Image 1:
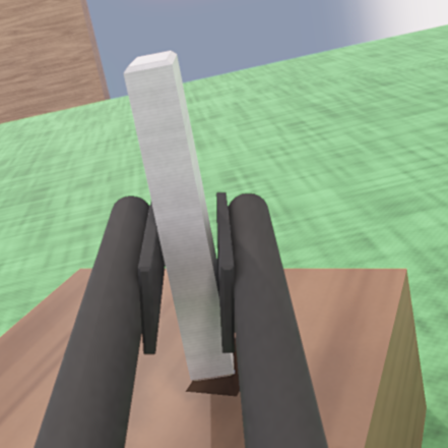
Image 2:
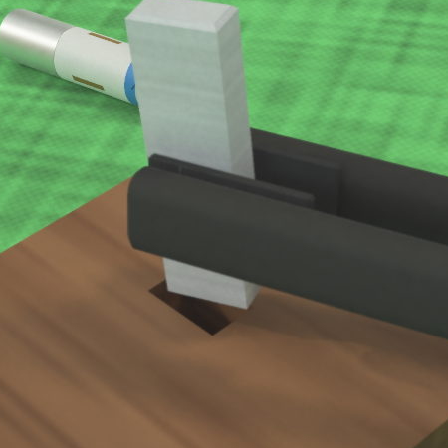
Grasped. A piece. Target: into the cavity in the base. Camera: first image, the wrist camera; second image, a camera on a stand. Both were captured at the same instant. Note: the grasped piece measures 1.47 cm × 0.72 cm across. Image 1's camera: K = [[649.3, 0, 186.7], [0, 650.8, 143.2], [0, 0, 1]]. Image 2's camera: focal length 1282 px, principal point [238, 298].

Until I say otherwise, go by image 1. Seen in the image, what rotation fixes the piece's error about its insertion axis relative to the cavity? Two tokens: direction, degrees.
clockwise 23

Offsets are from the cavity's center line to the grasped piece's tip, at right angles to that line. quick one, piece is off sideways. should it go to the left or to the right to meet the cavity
to the right

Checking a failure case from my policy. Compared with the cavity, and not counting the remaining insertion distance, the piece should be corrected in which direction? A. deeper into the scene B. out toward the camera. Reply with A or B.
A

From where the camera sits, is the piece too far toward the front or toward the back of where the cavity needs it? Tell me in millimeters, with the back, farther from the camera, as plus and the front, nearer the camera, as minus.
-4 mm

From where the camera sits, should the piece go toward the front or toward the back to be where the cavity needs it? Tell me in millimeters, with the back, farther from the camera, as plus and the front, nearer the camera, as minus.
+4 mm
